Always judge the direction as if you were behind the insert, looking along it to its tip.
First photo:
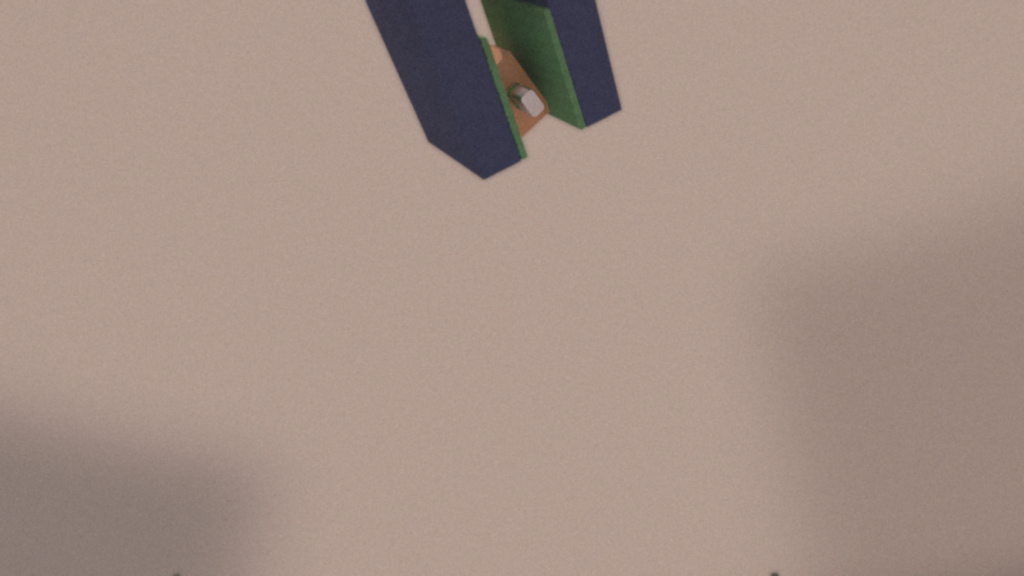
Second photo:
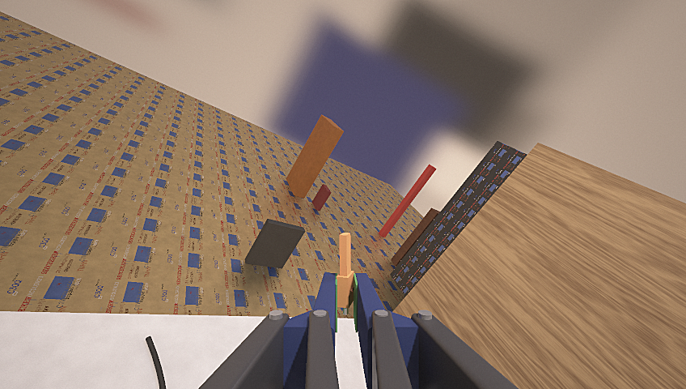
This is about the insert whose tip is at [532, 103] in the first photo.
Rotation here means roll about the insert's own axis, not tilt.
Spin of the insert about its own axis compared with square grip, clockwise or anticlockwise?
Clockwise
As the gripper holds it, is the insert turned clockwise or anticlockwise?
Clockwise
